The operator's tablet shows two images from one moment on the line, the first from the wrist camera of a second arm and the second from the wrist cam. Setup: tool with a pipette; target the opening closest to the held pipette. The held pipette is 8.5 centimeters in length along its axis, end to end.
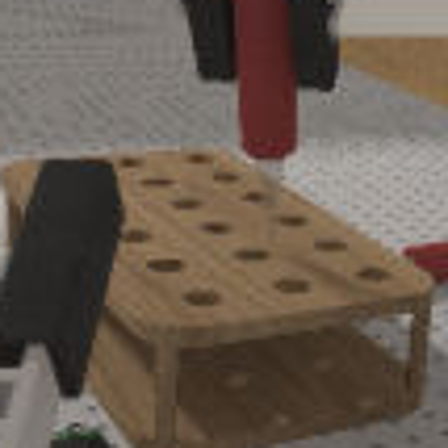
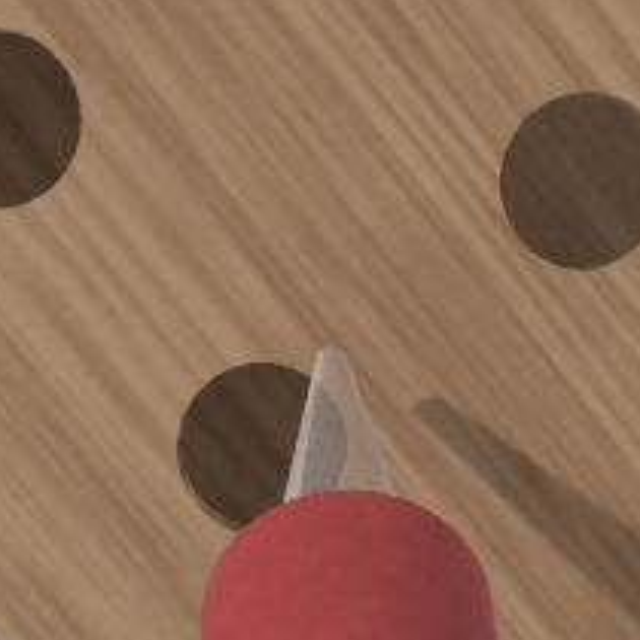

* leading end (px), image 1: x=271, y=236

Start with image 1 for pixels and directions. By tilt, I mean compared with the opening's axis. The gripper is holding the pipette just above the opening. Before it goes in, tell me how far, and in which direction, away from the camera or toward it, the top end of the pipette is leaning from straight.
21.4 degrees, toward the camera

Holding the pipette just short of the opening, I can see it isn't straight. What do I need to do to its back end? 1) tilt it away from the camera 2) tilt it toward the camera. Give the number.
1
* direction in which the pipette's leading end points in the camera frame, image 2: [-0.04, -0.57, 0.82]
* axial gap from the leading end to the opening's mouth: 4.1 mm
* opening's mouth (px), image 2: x=262, y=449
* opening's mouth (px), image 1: x=251, y=255

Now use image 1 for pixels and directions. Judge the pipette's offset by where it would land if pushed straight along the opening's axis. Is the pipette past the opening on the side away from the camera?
Yes

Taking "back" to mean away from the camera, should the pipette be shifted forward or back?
forward
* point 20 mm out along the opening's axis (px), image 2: x=257, y=478
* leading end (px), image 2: x=331, y=359
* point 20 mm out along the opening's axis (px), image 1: x=255, y=182
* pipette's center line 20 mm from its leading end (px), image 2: x=341, y=525
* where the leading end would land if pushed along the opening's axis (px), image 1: x=271, y=250
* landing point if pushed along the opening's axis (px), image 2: x=330, y=356
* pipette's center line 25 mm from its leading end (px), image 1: x=269, y=160
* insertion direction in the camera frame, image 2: [-0.02, -0.23, 0.97]

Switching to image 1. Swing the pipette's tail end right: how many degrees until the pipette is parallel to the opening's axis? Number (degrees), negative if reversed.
+3.7

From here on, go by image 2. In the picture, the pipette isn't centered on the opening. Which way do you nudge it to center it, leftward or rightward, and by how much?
Leftward, 3.9 mm

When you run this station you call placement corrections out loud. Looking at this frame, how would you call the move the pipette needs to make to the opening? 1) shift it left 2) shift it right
1
